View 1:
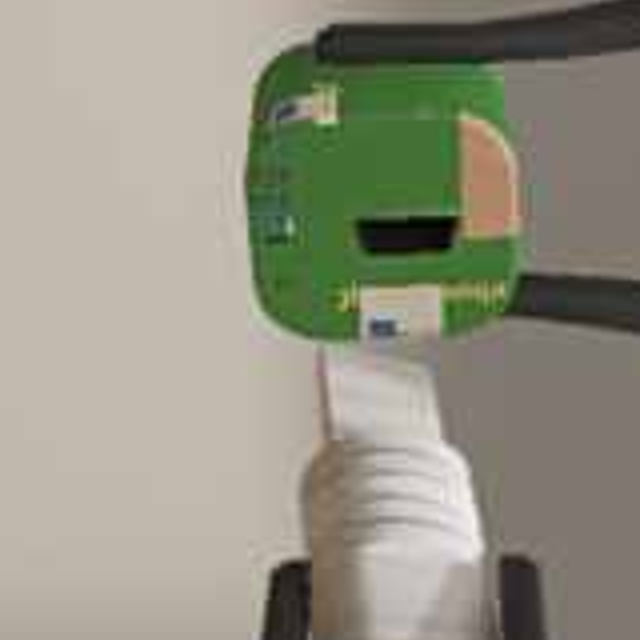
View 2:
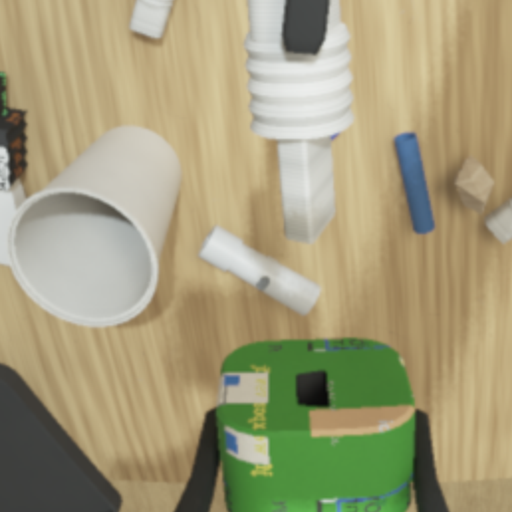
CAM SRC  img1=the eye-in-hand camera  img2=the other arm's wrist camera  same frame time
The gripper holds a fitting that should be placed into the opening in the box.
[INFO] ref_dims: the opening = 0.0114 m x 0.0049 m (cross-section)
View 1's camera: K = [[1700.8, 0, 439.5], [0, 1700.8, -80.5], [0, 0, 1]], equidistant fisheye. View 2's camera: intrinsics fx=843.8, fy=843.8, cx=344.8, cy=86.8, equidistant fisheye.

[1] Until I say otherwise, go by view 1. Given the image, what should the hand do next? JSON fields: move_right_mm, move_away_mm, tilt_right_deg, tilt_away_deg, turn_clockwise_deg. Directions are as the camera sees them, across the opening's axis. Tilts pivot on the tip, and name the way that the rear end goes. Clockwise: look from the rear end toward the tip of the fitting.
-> {"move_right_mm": 4.4, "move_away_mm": 0.2, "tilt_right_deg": -4, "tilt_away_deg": -3, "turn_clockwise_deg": -21}
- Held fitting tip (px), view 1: x=367, y=373
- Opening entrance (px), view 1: x=406, y=236
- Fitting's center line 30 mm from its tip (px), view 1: x=400, y=604
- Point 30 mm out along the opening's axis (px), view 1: x=415, y=409
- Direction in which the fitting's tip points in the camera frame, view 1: [-0.12, -0.42, 0.90]
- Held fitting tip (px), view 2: x=309, y=227
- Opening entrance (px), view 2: x=312, y=388
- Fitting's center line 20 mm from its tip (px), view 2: x=300, y=94
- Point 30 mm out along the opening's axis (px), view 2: x=308, y=201
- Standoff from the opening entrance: 24 mm
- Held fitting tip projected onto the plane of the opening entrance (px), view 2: x=313, y=374
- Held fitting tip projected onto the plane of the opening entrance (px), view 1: x=365, y=235
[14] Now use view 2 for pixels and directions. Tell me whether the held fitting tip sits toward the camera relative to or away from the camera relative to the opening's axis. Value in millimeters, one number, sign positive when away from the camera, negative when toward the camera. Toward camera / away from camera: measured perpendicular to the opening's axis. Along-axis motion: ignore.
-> 4
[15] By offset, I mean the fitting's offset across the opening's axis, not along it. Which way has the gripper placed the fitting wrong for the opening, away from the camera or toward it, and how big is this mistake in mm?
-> Away from the camera, 4 mm.
